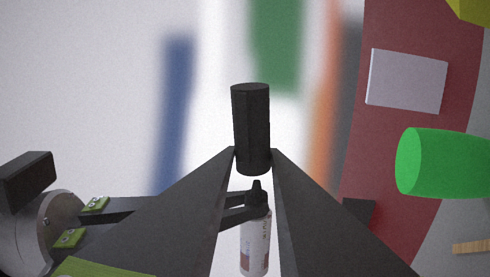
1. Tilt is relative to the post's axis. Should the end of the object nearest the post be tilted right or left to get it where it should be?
left
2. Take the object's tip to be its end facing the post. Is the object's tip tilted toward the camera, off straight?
No.
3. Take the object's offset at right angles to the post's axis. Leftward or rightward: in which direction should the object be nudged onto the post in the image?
Rightward
